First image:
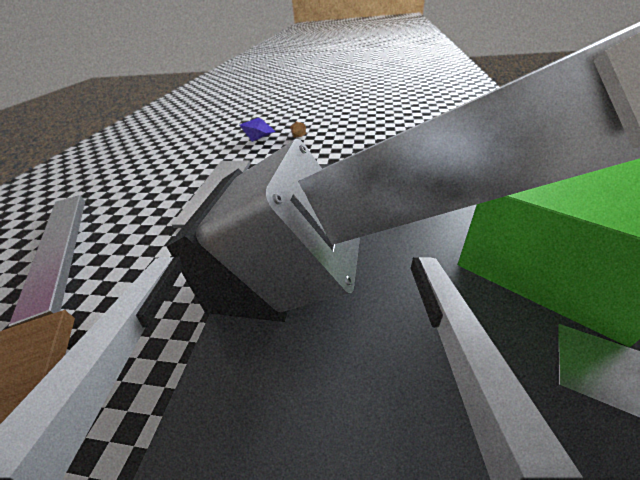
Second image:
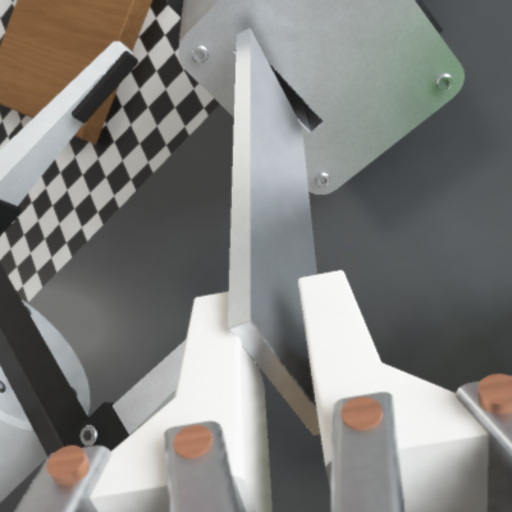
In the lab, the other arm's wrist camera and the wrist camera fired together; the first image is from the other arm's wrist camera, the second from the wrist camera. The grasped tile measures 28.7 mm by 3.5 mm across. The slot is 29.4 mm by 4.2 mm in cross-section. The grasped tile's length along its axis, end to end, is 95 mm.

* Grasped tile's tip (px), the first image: (317, 212)
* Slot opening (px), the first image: (314, 224)
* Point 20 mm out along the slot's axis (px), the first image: (356, 205)
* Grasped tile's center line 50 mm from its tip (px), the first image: (449, 164)
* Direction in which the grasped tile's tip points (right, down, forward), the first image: [-0.81, 0.25, 0.53]
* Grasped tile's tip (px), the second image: (270, 82)
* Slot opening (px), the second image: (280, 88)
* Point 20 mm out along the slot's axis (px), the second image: (286, 122)
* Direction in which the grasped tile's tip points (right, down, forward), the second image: [0.00, -0.72, 0.70]
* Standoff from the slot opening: 4.4 mm
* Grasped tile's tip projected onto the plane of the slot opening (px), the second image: (269, 75)
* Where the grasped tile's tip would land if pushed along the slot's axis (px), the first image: (308, 216)
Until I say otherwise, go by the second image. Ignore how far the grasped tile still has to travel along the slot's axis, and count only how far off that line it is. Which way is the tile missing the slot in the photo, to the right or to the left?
It's missing it to the left.
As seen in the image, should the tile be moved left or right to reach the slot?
Right
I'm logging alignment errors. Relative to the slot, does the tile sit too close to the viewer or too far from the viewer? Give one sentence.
It sits too close to the viewer.
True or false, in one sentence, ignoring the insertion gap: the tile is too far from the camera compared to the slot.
False, it is not too far from the camera.
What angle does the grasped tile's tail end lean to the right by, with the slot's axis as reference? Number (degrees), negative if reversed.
-3
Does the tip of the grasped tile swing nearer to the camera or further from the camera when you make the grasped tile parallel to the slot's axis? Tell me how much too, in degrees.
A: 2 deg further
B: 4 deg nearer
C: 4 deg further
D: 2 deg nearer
C
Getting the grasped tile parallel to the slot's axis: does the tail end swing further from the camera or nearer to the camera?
Nearer
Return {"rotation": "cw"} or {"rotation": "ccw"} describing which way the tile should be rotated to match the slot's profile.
{"rotation": "ccw"}
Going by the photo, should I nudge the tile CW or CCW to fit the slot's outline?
Nudge it 15° CCW.
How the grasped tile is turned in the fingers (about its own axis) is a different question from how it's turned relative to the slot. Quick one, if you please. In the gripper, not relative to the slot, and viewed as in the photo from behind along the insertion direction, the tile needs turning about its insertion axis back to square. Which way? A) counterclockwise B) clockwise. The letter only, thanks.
B
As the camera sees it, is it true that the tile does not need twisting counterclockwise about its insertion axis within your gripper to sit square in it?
Yes
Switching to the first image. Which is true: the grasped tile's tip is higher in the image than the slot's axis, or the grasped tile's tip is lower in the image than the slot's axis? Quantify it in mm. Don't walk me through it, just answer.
Higher, 3.7 mm
